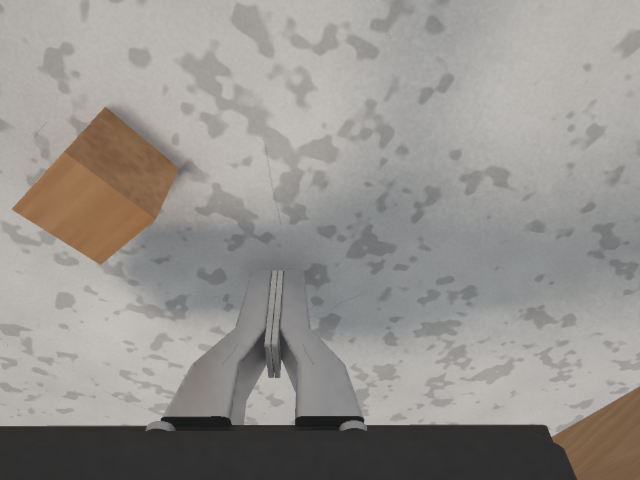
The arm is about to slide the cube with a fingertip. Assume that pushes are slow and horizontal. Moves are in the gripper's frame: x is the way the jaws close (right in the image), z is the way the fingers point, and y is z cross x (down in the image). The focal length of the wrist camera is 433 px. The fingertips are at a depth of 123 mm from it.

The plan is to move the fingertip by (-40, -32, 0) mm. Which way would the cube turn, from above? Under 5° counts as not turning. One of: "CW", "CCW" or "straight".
CW
